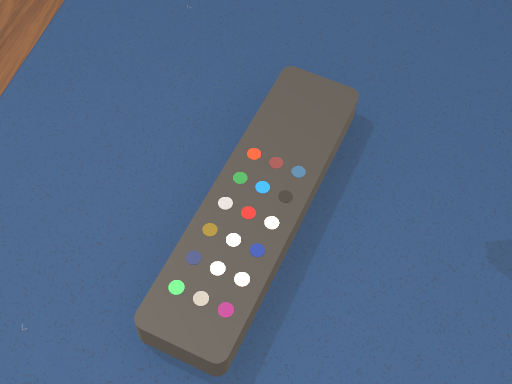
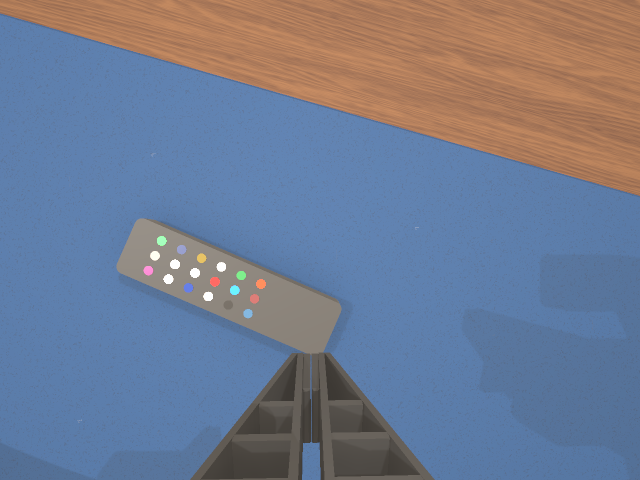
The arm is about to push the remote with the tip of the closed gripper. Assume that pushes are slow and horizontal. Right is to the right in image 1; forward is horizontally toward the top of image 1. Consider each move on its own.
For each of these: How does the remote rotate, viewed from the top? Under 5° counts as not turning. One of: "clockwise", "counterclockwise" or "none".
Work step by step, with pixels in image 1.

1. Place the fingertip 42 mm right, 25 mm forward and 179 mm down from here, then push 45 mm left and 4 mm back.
Center of mass: (258, 203)
Path: (336, 79) to (257, 82)
Looking along the push, its line passes 81 mm right of the center of mass.
Pushing on the right turns it counterclockwise.
Answer: counterclockwise

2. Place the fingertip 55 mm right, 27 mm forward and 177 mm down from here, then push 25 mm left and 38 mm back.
Center of mass: (258, 203)
Path: (360, 75) to (318, 127)
Looking along the push, its line passes 1 mm right of the center of mass.
That leaves almost no lever to turn it.
Answer: none
